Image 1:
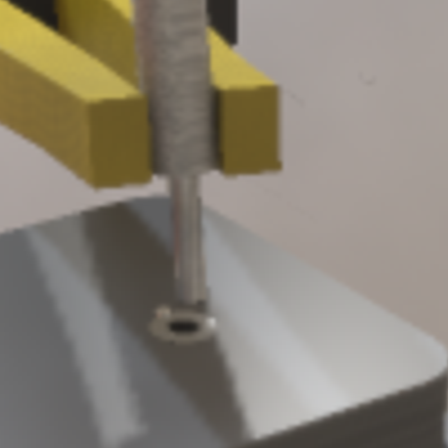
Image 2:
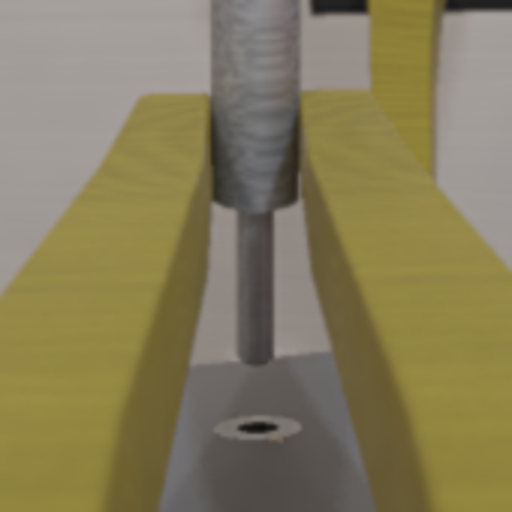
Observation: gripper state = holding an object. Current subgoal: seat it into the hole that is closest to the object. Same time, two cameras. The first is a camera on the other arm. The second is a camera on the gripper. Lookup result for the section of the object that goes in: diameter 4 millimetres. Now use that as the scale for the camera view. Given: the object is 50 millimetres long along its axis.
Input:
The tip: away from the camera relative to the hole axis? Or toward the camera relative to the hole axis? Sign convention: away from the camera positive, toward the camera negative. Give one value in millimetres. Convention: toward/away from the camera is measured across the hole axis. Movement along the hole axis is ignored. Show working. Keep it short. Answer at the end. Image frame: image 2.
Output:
Image 2: tip at [255, 360], hole at [257, 428]
Image 1: tip at [193, 301], hole at [183, 327]
Let g be the gap along the axis, d the offset away from image 2's camera, and s the offset to the right in image 2
s ≈ 0.0 mm
In image 2 it looks 6.8 mm out along the axis: 0.97 g + 0.26 d = 6.8
In image 1 it looks 3.3 mm out along the axis: 0.89 g - 0.44 d - 0.12 s = 3.3
Solving: g = 5.8 mm, d = 4.3 mm
Final answer: 4.3
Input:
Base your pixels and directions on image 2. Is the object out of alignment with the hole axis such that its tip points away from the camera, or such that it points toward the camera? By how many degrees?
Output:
11° away
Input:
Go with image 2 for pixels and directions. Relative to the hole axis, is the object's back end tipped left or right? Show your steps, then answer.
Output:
Tip at [255, 360]
30 mm back along its center line: [255, 86]
If it were straight, that would be at [247, 77]
The difference has a component of 8.1 px right
At about 9.41 px/mm, that's 8.1 / 9.41 = 0.9 mm
Its back end leans asin(0.9 / 30) = 2° that way, so its tip points left
Final answer: right
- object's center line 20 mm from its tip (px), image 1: [181, 153]
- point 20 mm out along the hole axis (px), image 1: [184, 190]
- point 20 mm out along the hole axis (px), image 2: [252, 233]
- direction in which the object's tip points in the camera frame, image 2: [0.00, 0.99, 0.12]
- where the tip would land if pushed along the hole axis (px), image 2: [257, 416]
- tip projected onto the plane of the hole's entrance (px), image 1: [192, 341]
